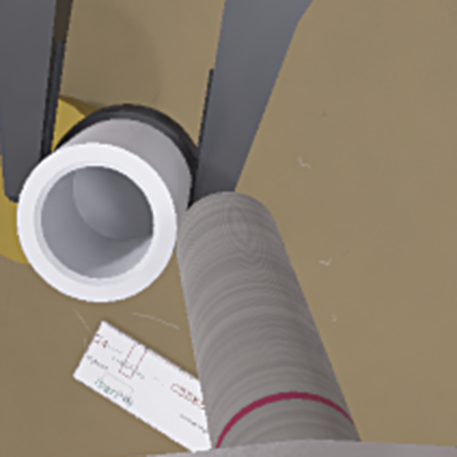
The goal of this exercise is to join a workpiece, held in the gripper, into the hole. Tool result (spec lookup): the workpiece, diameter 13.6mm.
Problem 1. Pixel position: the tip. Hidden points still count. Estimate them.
(227, 241)
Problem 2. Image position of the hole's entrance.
(96, 224)
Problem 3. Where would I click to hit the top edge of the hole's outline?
(94, 166)
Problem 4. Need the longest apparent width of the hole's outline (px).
117 px
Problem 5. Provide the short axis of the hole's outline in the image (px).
110 px
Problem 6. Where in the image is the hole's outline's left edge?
(39, 223)
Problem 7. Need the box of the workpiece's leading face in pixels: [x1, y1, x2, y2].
[175, 191, 278, 288]
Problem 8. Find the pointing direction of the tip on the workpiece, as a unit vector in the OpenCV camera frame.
[-0.11, -0.49, 0.86]
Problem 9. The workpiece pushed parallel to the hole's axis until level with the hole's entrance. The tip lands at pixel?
(228, 234)
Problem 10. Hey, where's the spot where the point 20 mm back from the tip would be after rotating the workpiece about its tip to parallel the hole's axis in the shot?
(217, 280)
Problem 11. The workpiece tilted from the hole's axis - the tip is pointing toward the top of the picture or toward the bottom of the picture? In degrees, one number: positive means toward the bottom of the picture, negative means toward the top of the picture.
-9
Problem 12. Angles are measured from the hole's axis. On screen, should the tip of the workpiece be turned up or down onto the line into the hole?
down
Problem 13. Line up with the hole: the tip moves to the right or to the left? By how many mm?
left, 17.9 mm
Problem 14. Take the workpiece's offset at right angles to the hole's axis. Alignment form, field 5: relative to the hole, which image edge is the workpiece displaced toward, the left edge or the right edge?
Right edge
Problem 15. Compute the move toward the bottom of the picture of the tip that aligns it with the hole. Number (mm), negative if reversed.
-1.2
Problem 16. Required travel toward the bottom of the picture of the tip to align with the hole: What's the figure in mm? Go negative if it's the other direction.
-1.2
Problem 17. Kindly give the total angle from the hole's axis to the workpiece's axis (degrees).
13°
